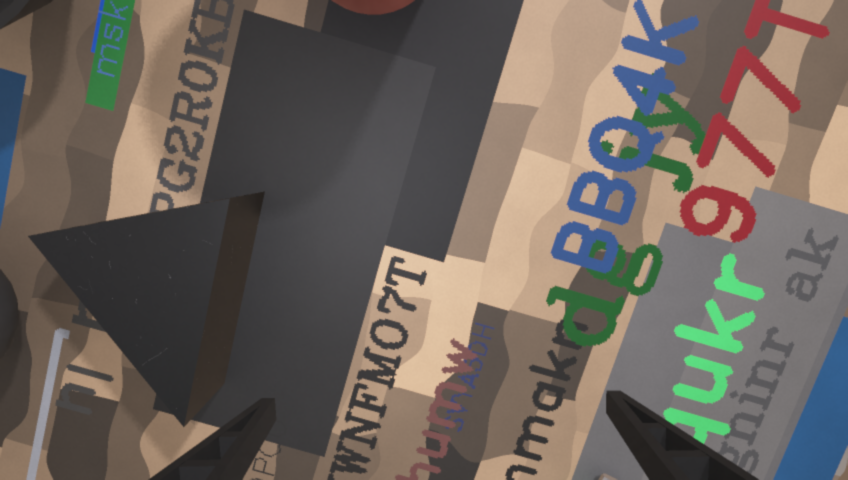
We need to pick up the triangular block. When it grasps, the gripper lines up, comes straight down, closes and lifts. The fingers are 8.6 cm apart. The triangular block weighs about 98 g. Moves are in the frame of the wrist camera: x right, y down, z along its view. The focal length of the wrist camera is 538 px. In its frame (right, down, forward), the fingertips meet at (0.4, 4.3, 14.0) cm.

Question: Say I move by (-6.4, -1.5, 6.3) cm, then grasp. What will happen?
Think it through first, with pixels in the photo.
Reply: Open fingertips: (152, 316) and (378, 311)
Their height above the table: 2.5 cm
Way in: a finger hits the triangular block at (133, 336).
Answer: A finger hits the triangular block on the way in.

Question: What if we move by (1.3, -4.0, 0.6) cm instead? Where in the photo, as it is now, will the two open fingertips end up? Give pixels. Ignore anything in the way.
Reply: (328, 256) and (644, 248)

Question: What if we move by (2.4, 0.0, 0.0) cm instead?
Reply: (367, 408) and (699, 401)
